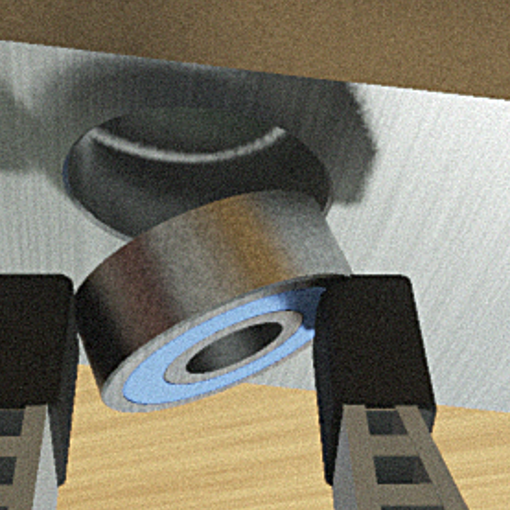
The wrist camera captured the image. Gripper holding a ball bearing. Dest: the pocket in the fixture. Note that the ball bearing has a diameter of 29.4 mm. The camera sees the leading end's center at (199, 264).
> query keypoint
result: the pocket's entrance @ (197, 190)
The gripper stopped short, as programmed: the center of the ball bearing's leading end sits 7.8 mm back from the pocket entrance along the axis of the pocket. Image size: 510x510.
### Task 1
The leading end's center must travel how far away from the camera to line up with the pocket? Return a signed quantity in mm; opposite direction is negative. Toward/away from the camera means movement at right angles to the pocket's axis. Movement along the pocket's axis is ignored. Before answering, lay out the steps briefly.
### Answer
Leading end at (199, 264), pocket at (197, 190)
Gap along the axis ≈ 7.8 mm
Pushed straight in, it lands at (204, 203)
Its miss has a component of 12.9 px away from the camera
Scale that way ≈ 4.79 px/mm
Offset = 12.9 / 4.79 = 2.7 mm
Answer: -2.7
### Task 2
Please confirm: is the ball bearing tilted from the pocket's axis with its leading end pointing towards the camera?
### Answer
yes
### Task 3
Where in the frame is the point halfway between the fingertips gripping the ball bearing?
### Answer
(196, 315)
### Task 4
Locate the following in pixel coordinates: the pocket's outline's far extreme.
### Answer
(191, 256)
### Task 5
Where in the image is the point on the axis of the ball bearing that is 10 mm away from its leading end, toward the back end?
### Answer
(234, 347)
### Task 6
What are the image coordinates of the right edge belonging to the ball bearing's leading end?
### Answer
(318, 220)
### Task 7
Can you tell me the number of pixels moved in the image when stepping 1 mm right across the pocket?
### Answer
8.9
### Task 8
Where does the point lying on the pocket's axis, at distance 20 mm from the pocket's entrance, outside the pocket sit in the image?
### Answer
(180, 357)
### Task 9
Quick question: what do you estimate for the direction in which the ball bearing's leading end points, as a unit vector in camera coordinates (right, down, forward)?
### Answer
[-0.38, -0.77, 0.51]
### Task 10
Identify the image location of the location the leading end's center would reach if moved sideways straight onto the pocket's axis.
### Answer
(191, 251)
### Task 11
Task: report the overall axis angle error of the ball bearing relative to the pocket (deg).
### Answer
28°
